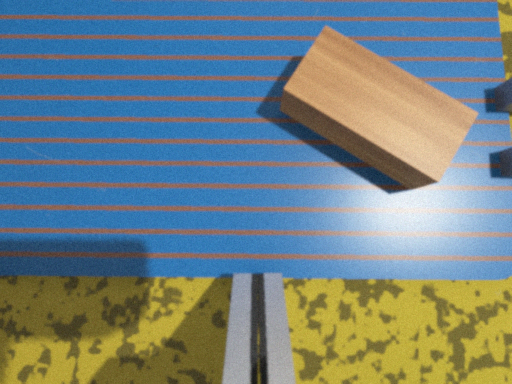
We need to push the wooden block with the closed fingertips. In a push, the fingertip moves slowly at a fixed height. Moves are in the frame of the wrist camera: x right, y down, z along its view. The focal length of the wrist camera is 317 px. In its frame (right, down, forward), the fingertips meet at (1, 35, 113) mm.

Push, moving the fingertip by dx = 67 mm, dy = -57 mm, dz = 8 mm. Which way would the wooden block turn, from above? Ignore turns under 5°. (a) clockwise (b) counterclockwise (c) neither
b
